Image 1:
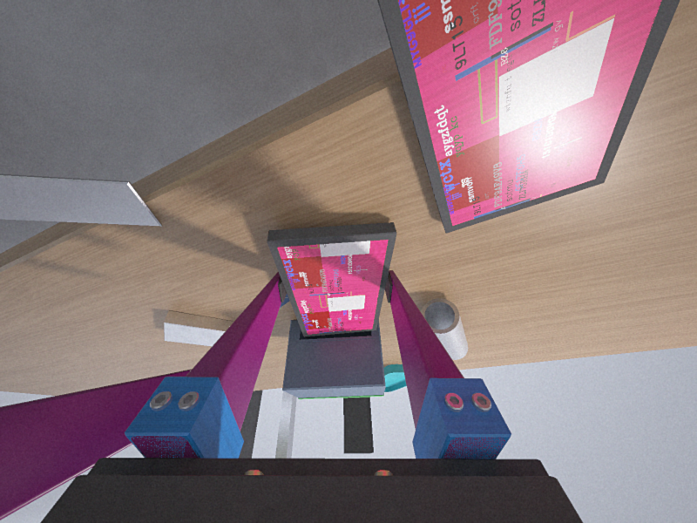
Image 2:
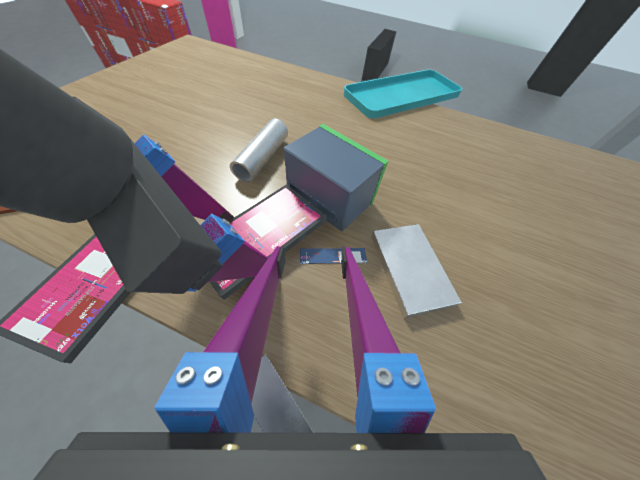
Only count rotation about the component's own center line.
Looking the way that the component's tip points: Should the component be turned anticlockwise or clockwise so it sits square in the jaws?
Clockwise
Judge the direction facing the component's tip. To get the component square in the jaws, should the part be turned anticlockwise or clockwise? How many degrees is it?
5.3° anticlockwise
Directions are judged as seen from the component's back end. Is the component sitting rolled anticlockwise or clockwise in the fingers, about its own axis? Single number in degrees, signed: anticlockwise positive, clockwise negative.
+5.3
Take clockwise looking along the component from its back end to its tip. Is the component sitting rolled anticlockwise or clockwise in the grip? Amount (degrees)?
5.3° anticlockwise
